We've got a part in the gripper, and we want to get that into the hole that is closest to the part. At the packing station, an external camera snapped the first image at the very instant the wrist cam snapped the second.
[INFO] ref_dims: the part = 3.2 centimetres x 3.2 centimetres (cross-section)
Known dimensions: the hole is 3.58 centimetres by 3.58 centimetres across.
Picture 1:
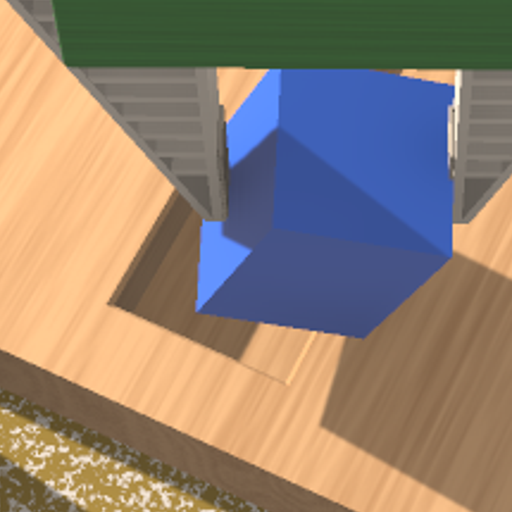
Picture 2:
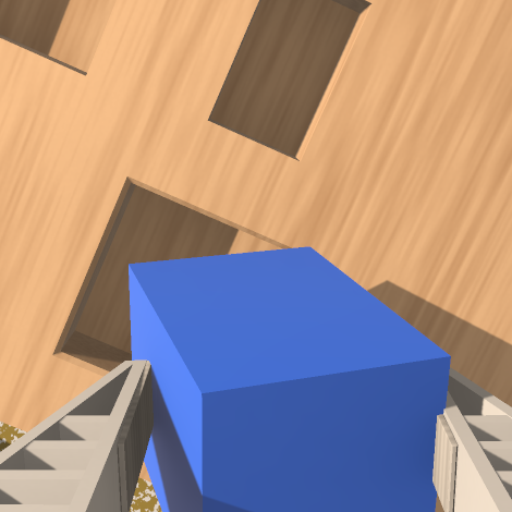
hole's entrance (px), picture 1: (241, 264)
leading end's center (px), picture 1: (284, 243)
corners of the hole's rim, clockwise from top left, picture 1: (200, 155), (367, 226), (285, 379), (113, 302)
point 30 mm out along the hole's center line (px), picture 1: (241, 182)
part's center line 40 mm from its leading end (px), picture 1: (356, 164)
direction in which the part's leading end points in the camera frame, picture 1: [-0.31, 0.46, 0.83]
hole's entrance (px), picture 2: (181, 306)
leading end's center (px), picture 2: (222, 341)
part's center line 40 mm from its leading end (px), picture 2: (311, 468)
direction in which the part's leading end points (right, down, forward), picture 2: [-0.31, -0.30, 0.90]
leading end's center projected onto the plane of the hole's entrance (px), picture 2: (223, 320)
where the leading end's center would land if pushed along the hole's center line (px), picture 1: (283, 278)
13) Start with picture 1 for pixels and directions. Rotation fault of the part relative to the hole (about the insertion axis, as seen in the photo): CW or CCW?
CCW
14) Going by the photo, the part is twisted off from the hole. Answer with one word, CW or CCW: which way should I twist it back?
CW
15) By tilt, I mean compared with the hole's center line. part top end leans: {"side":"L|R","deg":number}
{"side":"R","deg":17}
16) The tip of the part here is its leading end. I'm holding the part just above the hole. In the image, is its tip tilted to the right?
No
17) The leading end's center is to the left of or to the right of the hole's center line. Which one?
right
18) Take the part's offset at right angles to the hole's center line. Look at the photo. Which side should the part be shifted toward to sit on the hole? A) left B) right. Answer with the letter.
A
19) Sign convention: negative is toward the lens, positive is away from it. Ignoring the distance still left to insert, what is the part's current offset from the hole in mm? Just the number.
-3
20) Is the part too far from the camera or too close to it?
Too close to the camera, by 3 mm.
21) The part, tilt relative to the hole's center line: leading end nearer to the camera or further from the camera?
further
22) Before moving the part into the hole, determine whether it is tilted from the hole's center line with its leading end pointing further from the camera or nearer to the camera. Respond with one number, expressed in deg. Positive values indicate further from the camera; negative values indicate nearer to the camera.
9
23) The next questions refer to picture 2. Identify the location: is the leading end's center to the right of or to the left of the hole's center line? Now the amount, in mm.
right, 8 mm
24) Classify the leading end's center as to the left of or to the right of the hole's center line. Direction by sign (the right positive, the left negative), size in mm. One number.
8
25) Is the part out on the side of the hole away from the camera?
Yes
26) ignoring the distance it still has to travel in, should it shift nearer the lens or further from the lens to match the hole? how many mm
nearer the lens, 1 mm
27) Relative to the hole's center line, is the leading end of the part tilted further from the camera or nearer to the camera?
nearer
